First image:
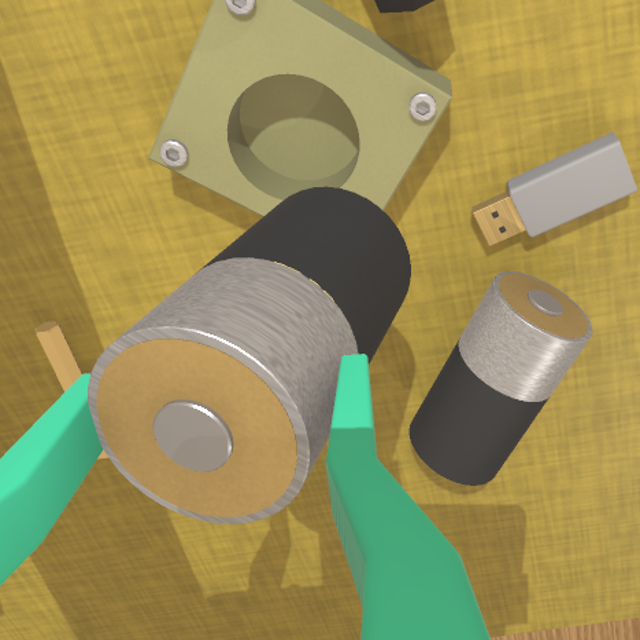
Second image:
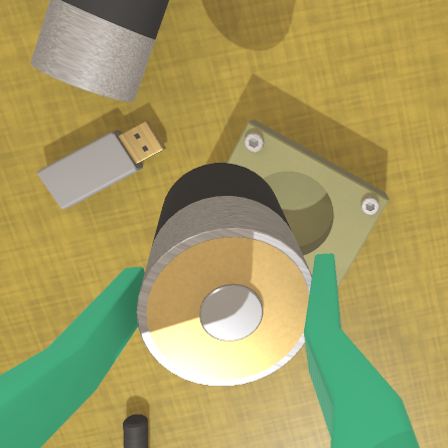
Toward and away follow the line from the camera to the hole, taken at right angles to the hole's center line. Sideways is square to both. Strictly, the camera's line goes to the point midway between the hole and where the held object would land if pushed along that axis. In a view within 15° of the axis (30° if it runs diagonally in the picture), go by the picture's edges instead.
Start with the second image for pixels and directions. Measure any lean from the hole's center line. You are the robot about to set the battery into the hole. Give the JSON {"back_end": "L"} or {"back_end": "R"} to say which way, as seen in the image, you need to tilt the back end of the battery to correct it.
{"back_end": "L"}

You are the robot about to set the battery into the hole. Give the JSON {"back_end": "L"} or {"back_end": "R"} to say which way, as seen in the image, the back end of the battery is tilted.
{"back_end": "R"}

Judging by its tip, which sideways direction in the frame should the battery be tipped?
Right

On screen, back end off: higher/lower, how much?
Lower, 5°

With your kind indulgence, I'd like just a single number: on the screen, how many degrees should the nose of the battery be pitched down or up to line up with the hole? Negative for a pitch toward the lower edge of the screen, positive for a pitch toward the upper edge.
-5°

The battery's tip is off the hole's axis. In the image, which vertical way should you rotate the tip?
Down

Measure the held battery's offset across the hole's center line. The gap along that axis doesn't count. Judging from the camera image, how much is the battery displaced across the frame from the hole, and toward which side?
14.8 mm toward the left

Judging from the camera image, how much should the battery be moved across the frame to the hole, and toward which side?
14.8 mm toward the right

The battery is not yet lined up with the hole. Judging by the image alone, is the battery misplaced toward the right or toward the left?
Toward the left

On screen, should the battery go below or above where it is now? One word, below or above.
below
